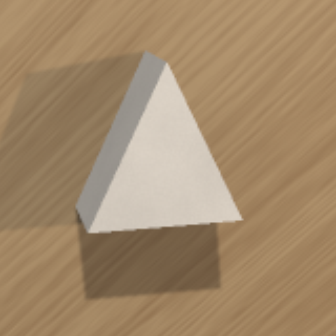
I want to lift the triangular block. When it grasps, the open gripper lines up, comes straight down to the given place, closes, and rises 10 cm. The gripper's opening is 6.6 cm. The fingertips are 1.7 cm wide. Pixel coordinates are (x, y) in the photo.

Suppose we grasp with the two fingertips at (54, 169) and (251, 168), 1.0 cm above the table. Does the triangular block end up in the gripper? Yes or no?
Yes
